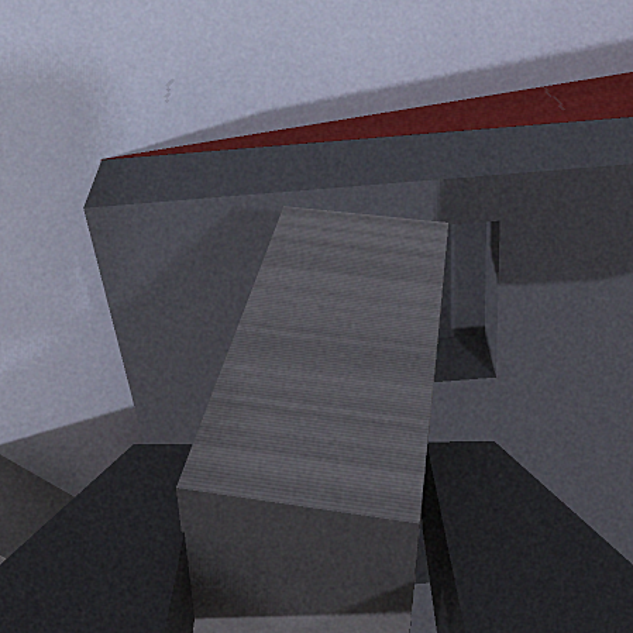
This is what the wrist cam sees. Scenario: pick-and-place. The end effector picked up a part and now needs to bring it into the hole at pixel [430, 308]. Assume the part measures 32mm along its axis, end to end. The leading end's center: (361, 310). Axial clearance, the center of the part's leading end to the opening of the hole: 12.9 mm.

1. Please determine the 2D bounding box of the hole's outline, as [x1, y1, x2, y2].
[357, 220, 499, 387]
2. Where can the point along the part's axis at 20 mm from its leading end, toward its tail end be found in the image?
(327, 474)
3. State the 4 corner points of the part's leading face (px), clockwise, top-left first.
(283, 205), (448, 222), (431, 403), (287, 384)
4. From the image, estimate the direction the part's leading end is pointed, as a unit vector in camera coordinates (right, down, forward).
[0.16, -0.51, 0.85]
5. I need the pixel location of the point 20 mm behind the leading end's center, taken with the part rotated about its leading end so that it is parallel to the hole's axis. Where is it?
(377, 474)
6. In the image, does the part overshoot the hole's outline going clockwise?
Yes.
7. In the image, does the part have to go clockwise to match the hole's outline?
No.
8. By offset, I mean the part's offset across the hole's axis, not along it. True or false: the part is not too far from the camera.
True
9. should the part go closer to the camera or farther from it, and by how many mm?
farther from the camera, 12.0 mm
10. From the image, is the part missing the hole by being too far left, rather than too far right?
Yes
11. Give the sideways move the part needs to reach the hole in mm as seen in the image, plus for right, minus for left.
+7.2 mm
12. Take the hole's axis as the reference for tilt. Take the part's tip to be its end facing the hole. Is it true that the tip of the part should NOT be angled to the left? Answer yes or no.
no
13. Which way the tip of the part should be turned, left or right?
It should be turned to the left.
